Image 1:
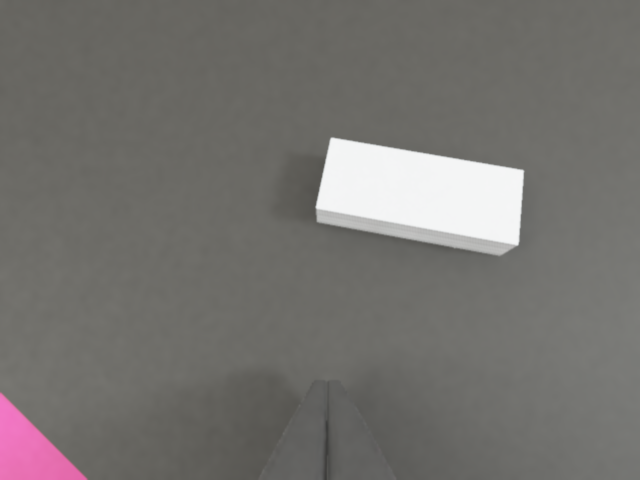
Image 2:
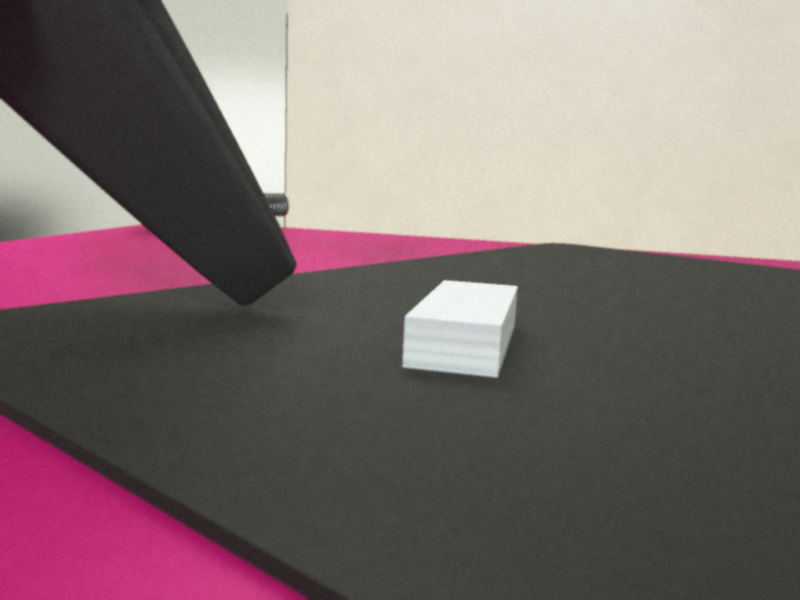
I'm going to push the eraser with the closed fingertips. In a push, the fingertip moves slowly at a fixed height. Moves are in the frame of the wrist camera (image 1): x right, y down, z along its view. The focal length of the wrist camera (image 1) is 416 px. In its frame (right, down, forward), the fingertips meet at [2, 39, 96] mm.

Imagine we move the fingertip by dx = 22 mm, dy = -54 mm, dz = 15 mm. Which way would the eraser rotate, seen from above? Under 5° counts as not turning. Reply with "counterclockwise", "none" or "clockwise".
clockwise
